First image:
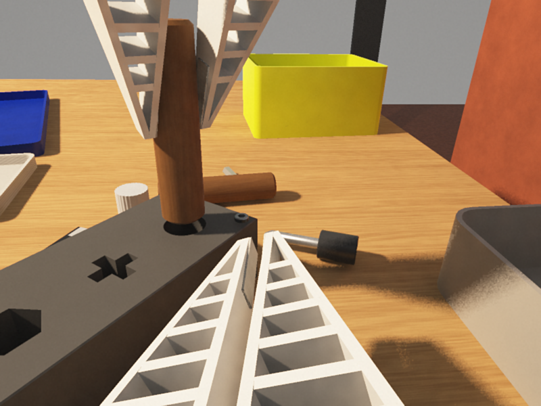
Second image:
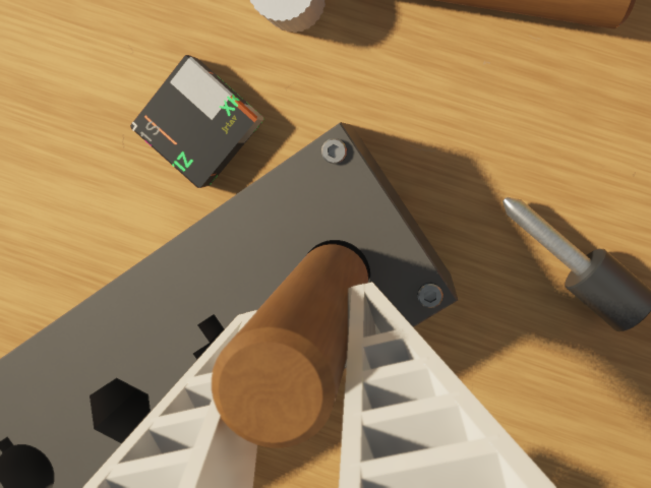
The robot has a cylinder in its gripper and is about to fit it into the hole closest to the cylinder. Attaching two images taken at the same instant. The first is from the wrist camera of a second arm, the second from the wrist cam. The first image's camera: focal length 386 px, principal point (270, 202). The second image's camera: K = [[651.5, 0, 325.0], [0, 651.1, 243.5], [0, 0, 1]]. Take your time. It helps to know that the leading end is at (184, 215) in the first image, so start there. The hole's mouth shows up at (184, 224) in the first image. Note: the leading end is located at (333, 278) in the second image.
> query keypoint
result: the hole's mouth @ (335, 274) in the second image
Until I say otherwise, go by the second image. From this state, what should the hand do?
It's lined up and straight, so push it straight in.
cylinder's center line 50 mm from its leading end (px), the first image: (174, 104)
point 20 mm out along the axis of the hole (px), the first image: (181, 184)
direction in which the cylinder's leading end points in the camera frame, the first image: [-0.02, 0.89, 0.45]
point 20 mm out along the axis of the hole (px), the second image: (326, 291)
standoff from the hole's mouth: 4.7 mm
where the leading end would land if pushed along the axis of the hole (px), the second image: (335, 274)
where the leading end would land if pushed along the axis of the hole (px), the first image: (184, 224)
